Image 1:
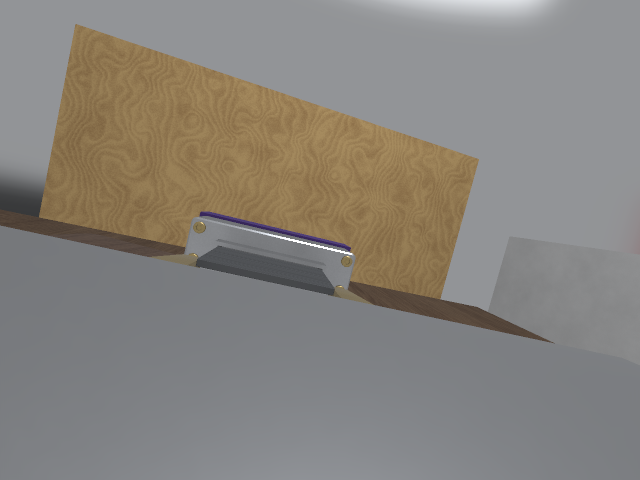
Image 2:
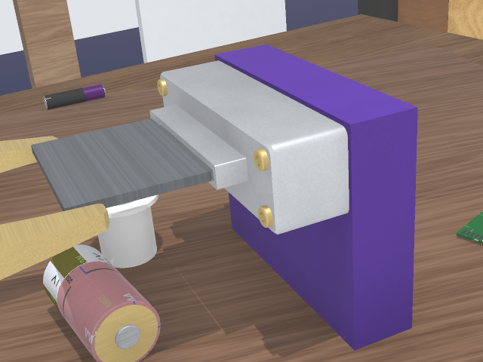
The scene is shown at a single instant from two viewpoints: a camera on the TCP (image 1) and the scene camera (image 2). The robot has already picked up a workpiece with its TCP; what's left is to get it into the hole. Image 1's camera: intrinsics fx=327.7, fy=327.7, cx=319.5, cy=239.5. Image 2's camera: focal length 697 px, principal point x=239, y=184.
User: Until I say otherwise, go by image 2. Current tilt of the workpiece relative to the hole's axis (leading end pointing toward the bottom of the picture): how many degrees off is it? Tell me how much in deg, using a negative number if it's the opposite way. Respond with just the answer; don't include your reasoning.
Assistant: 0.4
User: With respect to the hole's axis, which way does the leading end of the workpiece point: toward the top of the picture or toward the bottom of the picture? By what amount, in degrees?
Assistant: down, 0.4 degrees
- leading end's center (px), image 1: x=270, y=261
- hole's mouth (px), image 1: x=270, y=260
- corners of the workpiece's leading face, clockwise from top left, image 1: x=217, y=246, x=321, y=269, x=320, y=275, x=216, y=252
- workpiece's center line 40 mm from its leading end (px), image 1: x=267, y=275
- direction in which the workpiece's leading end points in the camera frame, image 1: [-0.12, -0.09, 0.99]
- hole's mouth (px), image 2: x=179, y=146
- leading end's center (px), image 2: x=179, y=146
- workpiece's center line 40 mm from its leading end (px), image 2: x=65, y=173
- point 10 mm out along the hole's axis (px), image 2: x=152, y=152
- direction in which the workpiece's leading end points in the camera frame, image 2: [0.91, -0.24, 0.35]
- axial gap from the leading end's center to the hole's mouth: 0.0 cm
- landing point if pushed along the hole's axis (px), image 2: x=179, y=146
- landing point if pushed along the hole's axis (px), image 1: x=270, y=260
